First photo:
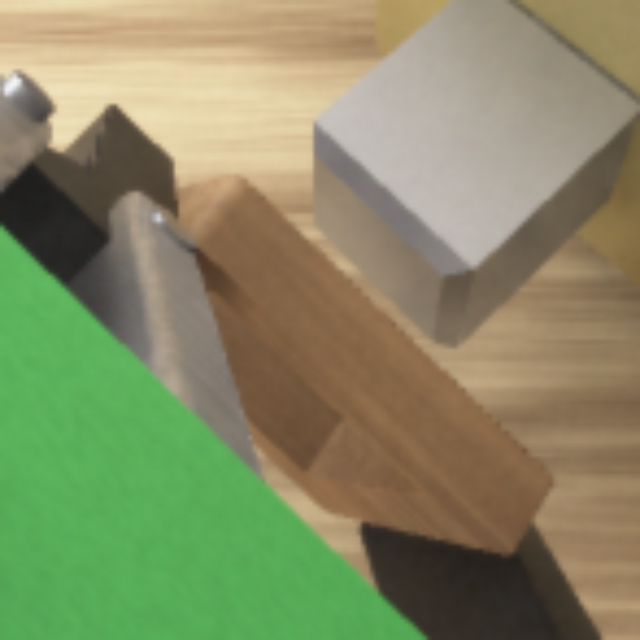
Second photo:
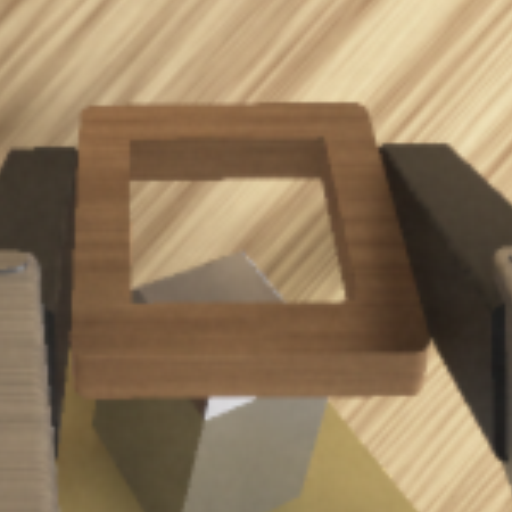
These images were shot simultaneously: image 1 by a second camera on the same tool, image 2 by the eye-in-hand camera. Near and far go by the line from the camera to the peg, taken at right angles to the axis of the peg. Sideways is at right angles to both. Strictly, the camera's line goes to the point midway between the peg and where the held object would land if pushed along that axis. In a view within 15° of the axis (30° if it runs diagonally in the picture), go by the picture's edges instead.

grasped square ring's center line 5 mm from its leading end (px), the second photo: (234, 229)
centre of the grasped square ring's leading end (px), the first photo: (307, 329)
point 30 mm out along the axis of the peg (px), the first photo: (162, 442)
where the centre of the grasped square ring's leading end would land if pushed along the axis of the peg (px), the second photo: (218, 321)
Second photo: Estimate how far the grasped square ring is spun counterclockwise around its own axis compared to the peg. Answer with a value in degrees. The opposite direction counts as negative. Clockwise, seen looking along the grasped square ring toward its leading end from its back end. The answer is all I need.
-30
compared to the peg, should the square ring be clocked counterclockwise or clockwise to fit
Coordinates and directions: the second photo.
counterclockwise
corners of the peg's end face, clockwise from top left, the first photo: (313, 153), (443, 276), (431, 341), (312, 225)
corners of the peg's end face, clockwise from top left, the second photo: (137, 288), (241, 253), (320, 346), (211, 391)
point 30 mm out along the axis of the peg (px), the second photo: (269, 139)
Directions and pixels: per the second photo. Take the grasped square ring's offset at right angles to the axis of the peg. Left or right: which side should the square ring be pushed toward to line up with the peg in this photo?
right
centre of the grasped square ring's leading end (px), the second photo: (233, 256)
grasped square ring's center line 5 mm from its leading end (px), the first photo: (279, 368)
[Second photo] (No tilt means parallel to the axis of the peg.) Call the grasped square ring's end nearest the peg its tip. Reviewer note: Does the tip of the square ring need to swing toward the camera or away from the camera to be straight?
The tip needs to swing 7° toward the camera.
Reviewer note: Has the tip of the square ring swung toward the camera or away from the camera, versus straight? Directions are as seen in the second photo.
The tip has swung 7° away from the camera.
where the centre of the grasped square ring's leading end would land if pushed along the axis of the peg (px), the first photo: (383, 258)
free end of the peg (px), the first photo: (373, 248)
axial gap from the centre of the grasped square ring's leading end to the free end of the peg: 11.3 mm
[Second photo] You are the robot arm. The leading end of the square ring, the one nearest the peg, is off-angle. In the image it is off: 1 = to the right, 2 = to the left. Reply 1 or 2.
1
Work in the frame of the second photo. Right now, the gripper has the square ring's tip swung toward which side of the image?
Right
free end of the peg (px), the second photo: (227, 317)
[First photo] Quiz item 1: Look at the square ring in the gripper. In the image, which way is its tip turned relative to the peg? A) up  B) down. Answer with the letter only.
A
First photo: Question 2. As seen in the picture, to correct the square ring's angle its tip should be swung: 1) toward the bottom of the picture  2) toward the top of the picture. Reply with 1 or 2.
1
